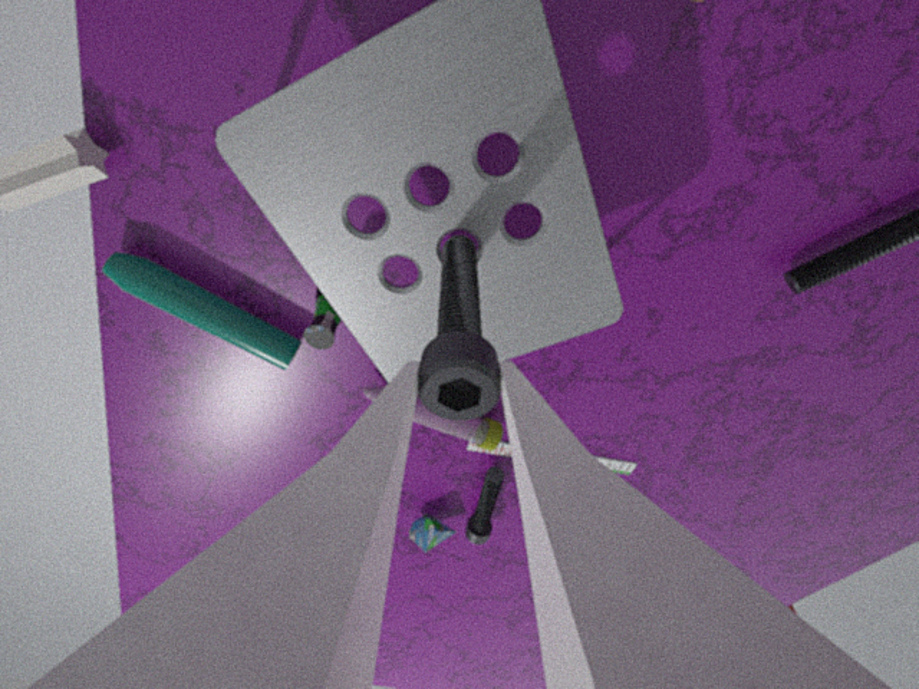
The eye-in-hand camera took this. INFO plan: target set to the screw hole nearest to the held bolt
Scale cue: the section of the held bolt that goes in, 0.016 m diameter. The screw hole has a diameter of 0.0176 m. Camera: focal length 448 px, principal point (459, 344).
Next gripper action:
It's lined up and straight, so slide it straight in.
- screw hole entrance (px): (459, 250)
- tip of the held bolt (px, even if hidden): (459, 250)
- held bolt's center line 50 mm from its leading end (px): (459, 310)
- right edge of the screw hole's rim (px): (478, 250)
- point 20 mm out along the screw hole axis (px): (459, 271)
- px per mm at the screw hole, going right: 2.2
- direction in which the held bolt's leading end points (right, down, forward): [0.00, -0.61, 0.79]
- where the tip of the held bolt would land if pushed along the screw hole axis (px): (459, 250)
